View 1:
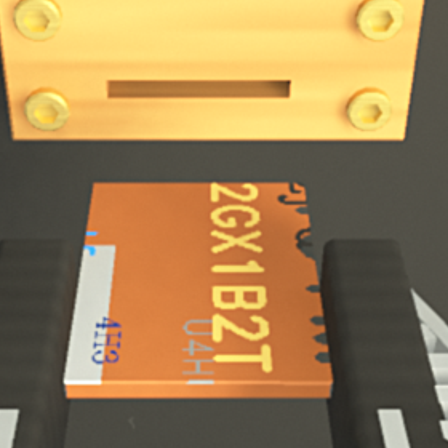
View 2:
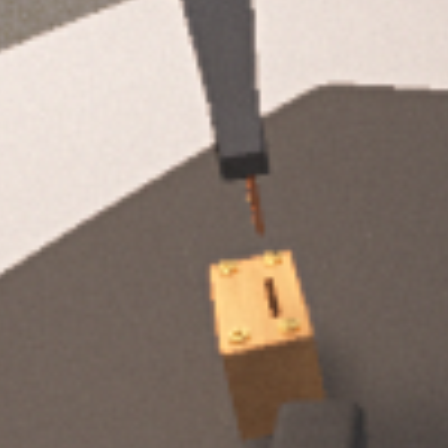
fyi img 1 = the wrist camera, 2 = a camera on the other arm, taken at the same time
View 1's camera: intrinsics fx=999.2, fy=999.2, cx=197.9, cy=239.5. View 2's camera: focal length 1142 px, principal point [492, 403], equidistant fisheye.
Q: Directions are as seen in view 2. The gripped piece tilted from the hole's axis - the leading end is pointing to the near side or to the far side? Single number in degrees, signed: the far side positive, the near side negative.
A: 0
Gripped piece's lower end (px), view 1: [198, 190]
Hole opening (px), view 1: [198, 89]
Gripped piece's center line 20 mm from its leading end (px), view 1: [198, 303]
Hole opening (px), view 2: [272, 297]
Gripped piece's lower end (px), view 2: [257, 218]
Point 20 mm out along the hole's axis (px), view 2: [260, 231]
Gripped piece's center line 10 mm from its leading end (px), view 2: [251, 183]
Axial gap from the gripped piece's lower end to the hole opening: 24.1 mm
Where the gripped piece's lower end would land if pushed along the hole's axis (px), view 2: [272, 297]
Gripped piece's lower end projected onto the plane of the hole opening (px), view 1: [198, 89]
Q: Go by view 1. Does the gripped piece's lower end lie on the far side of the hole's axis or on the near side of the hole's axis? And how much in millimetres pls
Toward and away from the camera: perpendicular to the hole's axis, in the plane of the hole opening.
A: 0.0 mm
